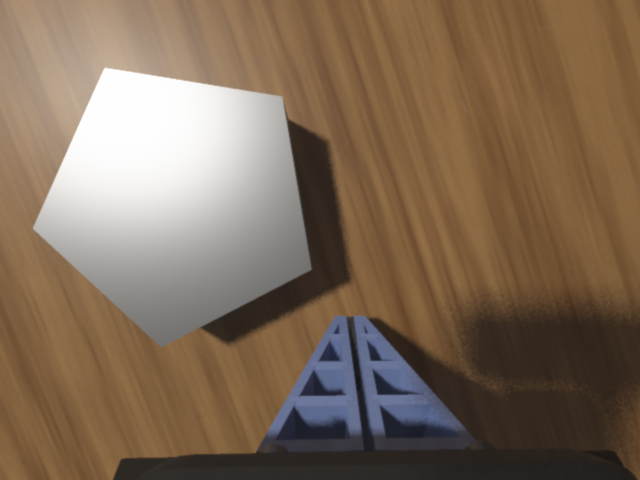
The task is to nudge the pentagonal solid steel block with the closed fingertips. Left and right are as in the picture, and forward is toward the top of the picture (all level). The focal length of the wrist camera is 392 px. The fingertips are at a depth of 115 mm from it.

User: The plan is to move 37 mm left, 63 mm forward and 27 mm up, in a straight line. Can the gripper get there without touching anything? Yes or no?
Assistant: No

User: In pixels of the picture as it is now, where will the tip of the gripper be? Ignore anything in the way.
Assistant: [187, 70]
